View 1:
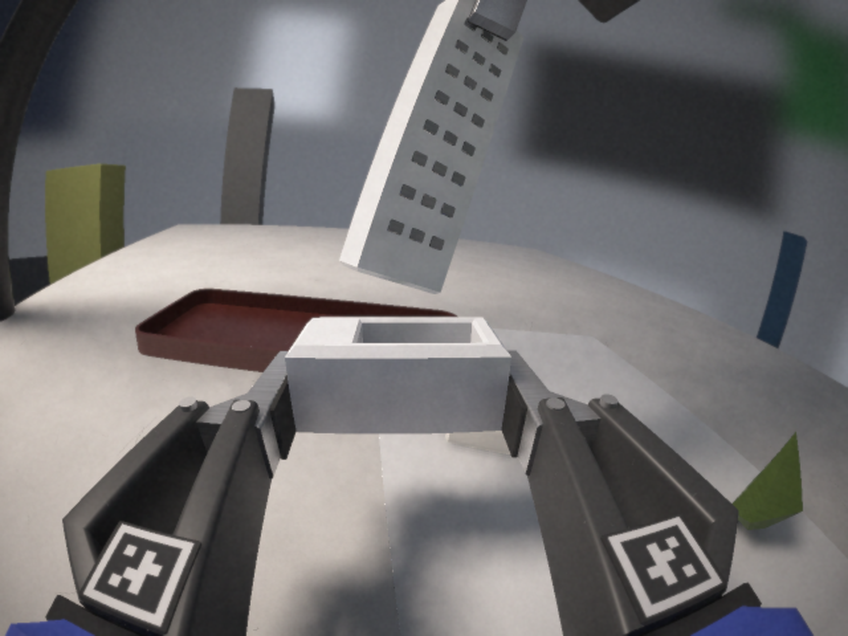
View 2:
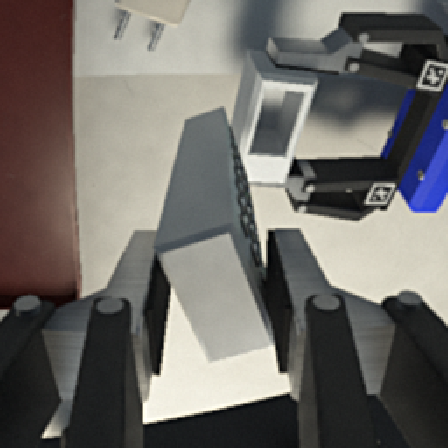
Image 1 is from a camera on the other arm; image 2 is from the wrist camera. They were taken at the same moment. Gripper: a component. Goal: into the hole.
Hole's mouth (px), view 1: [419, 329]
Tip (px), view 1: [389, 279]
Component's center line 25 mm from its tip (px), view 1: [411, 212]
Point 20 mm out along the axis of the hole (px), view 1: [420, 260]
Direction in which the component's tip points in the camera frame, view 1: [-0.31, 0.94, 0.13]
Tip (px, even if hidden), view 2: [217, 147]
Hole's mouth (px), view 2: [277, 124]
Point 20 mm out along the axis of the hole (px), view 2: [288, 149]
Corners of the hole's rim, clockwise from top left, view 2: [266, 88], [305, 93], [286, 155], [249, 153]
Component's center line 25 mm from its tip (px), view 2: [217, 165]
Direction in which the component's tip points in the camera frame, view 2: [-0.05, -0.40, 0.92]
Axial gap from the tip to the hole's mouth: 8.5 mm
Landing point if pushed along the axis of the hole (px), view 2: [214, 136]
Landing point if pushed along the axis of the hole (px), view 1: [389, 303]
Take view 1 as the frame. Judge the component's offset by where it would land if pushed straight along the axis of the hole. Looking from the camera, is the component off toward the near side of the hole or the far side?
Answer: Far side
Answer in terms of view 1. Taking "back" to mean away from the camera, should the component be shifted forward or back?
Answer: forward
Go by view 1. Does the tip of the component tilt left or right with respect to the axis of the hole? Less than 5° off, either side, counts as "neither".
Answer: Left
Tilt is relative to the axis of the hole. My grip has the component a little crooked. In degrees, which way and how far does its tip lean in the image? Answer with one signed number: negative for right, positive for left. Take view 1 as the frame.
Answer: 18°
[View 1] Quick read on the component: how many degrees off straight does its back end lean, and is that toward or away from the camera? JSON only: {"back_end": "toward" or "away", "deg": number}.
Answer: {"back_end": "away", "deg": 11}
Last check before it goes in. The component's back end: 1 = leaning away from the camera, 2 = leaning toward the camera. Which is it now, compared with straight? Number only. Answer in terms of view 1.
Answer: 1
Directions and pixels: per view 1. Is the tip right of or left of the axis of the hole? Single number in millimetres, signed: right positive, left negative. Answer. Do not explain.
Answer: -9.5
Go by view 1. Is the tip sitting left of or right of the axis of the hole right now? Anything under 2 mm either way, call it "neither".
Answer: Left
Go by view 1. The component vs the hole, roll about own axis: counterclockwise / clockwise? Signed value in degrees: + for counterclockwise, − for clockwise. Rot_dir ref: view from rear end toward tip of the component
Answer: 27
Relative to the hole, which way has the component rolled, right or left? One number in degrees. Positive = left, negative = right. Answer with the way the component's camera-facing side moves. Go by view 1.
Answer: -27
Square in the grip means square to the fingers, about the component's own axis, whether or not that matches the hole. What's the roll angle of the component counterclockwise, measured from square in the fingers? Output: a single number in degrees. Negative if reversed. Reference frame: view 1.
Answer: 18
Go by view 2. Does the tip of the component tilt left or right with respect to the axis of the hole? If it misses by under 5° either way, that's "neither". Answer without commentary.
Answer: neither
